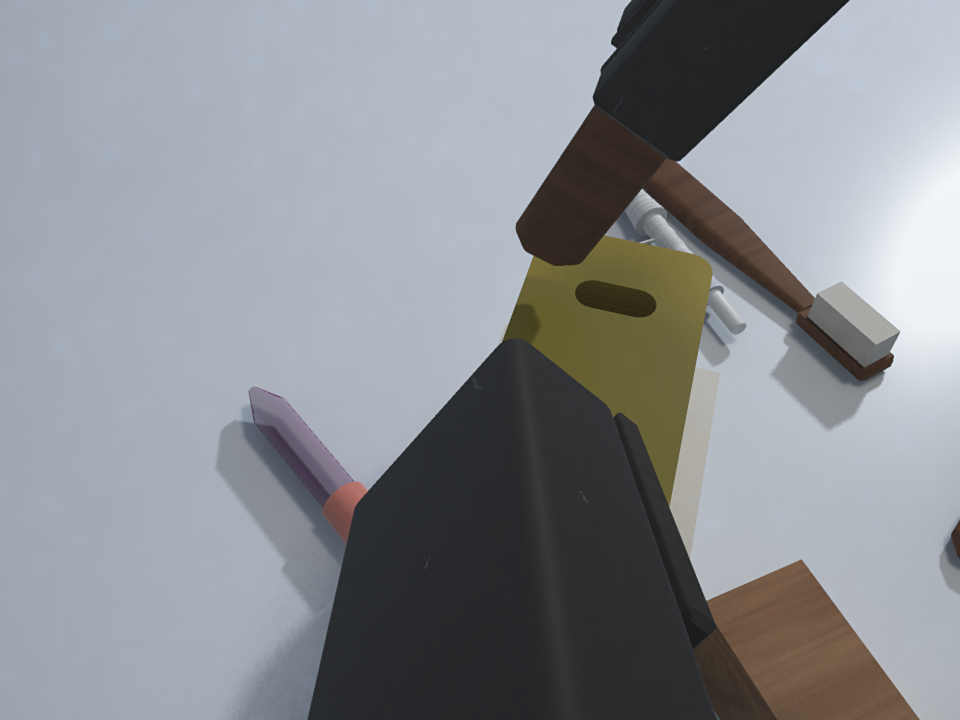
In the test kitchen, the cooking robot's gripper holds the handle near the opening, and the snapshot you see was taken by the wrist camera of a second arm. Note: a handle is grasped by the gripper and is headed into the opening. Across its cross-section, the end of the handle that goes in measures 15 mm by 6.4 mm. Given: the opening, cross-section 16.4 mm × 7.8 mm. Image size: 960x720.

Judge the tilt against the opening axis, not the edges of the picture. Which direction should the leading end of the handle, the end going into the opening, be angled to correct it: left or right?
right
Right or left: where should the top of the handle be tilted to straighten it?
left
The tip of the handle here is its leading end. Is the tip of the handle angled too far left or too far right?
Too far left
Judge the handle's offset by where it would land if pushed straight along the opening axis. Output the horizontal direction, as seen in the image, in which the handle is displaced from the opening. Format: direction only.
left
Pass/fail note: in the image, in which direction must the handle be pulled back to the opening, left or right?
Right
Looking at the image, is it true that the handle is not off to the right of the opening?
Yes
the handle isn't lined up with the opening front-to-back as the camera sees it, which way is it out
back, away from the camera
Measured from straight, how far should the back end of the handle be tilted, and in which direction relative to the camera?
9°, away from the camera
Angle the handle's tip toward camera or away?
toward
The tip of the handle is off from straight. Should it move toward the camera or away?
toward
